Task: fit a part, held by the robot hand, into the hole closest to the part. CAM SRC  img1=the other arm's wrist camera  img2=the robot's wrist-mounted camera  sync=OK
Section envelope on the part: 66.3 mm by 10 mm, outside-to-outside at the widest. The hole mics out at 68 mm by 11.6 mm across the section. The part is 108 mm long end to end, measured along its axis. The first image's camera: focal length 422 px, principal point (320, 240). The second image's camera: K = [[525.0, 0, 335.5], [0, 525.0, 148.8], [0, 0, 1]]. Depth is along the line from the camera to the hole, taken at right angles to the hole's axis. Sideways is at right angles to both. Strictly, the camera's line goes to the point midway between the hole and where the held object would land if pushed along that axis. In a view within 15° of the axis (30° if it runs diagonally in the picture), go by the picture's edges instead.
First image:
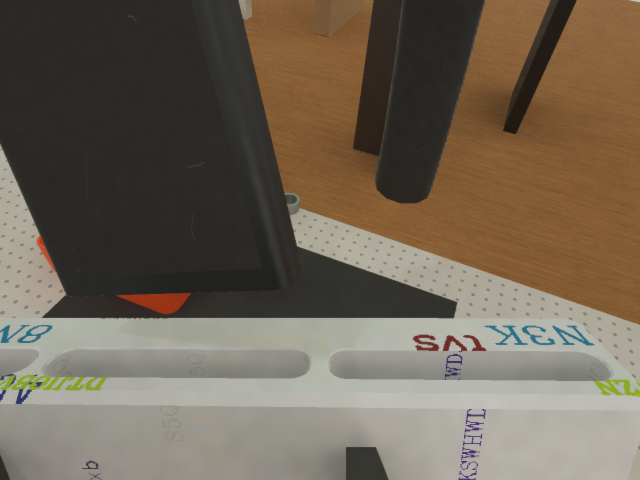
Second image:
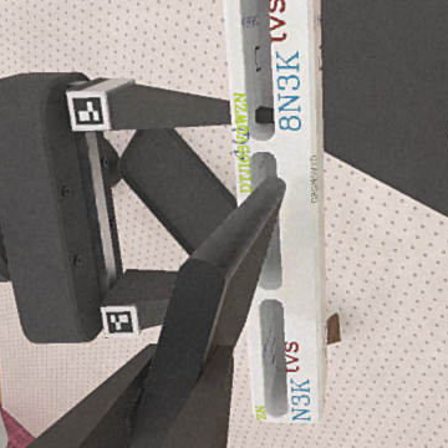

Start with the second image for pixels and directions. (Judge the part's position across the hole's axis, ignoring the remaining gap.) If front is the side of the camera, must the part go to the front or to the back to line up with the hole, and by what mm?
To the front, 3 mm.
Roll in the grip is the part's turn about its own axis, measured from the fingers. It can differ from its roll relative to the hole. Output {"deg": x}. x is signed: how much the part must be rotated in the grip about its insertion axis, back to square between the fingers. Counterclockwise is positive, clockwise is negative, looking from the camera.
{"deg": 17}
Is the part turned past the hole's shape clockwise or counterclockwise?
clockwise
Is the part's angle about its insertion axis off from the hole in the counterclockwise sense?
No.
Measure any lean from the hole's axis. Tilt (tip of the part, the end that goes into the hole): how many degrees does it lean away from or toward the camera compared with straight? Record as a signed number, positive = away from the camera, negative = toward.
10°
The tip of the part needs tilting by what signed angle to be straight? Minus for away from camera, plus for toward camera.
+10°
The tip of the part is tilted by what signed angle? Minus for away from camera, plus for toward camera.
-10°
